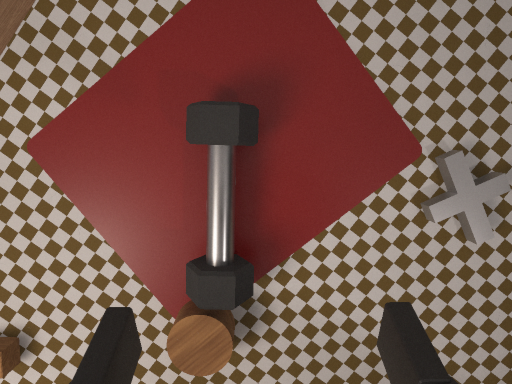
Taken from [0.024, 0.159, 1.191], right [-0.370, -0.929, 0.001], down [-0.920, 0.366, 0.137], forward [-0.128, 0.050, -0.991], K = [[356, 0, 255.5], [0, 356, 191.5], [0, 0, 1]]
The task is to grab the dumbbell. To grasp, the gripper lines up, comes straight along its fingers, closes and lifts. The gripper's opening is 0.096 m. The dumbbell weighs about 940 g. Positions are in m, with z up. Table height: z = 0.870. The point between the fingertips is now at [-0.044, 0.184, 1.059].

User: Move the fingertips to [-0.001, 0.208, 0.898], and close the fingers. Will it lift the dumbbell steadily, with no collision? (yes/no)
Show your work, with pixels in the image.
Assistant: Open fingertips: [153, 194] and [268, 191]
Their height above the table: 0.028 m
Way in: clear.
The fingers overlap it by 0.014 m from their tips.
Width at the pads: 0.023 m
Once gripped, the pads press on it head-on.
Weight: about 940 g
Center of mass: [221, 204]
The pads can hold that.
Answer: yes
